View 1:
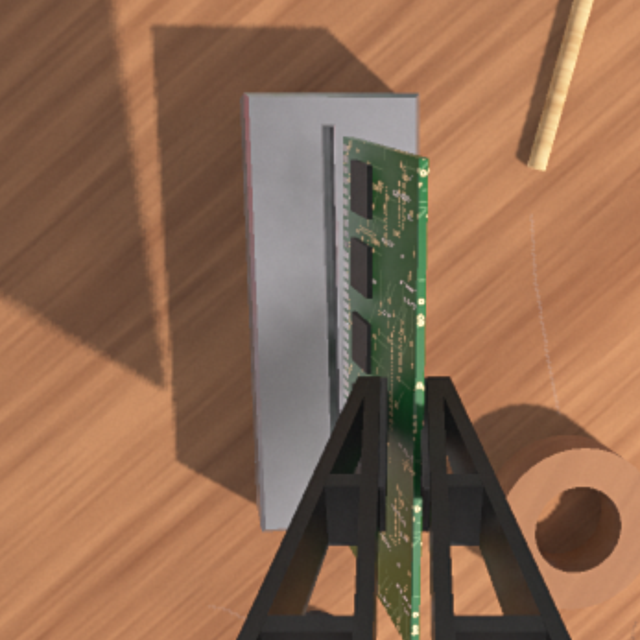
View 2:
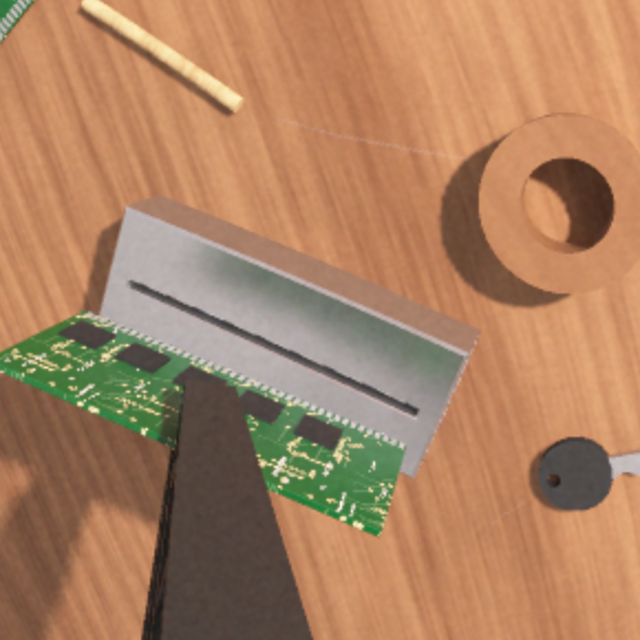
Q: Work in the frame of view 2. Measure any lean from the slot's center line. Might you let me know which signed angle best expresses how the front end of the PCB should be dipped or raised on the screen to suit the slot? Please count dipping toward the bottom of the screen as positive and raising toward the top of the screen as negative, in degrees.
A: -4.2°
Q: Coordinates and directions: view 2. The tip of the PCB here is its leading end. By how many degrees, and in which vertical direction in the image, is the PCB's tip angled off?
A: 4.2° down
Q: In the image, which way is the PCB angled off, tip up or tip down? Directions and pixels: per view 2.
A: Tip down
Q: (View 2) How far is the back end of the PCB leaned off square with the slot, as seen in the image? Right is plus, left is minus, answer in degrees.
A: 6.8°
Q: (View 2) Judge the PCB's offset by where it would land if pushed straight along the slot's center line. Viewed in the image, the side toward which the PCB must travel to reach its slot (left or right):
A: Left
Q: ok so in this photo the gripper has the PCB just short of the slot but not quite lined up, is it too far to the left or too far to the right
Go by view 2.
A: too far to the right
